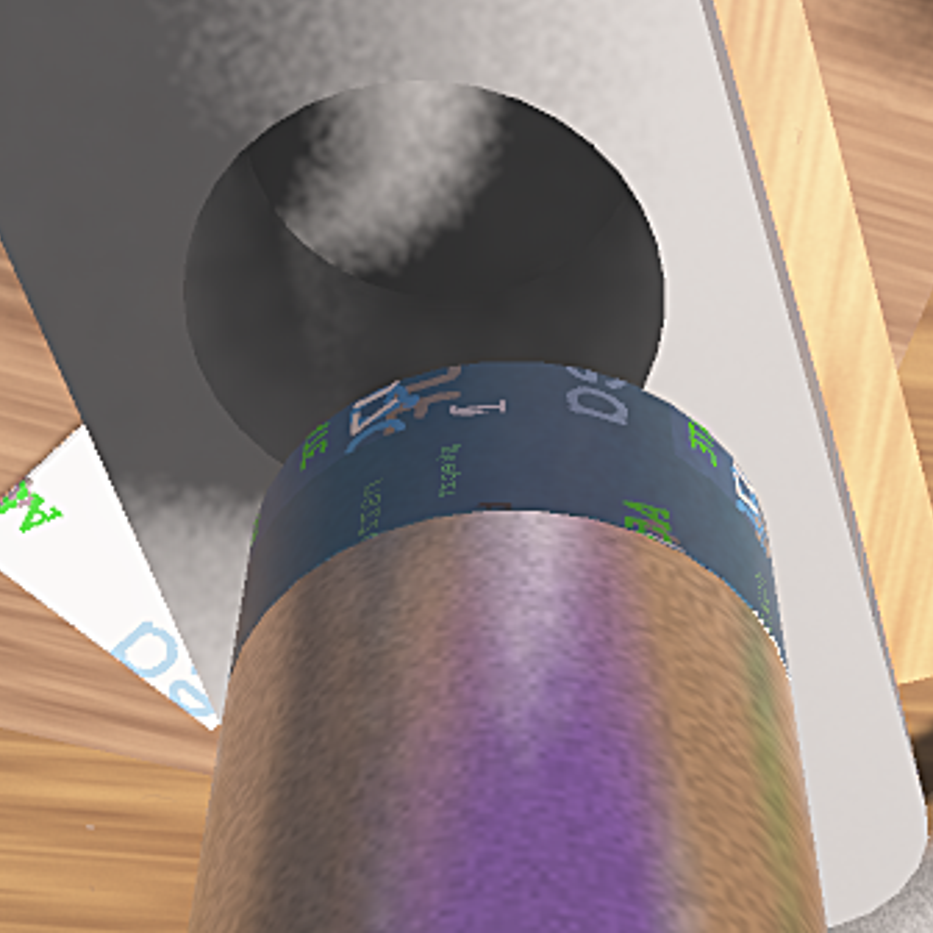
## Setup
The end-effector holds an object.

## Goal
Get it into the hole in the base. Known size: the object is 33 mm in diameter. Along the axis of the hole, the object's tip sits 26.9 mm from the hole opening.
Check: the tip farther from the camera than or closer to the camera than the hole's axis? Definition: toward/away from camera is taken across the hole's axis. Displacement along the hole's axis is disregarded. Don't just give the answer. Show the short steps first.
Tip at (511, 572), hole at (425, 304)
Gap along the axis ≈ 26.9 mm
Pushed straight in, it lands at (515, 367)
Its miss has a component of 57.7 px farther from the camera
Scale that way ≈ 11.95 px/mm
Offset = 57.7 / 11.95 = 4.8 mm
Answer: Farther
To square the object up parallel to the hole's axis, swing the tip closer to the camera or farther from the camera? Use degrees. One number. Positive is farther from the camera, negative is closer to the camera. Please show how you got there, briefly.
If it were straight, the object would be seen about 34° from end-on
It's seen about 39° from end-on
Its back end leans 39 - 34 = 5° farther from the camera, so its tip points closer to the camera
Answer: 5
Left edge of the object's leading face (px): (250, 562)
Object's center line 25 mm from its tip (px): (509, 870)
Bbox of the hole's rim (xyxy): [183, 82, 663, 507]
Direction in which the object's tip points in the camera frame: [-0.03, -0.52, 0.85]
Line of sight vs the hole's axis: 27°
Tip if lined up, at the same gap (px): (405, 502)
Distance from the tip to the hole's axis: 8.4 mm
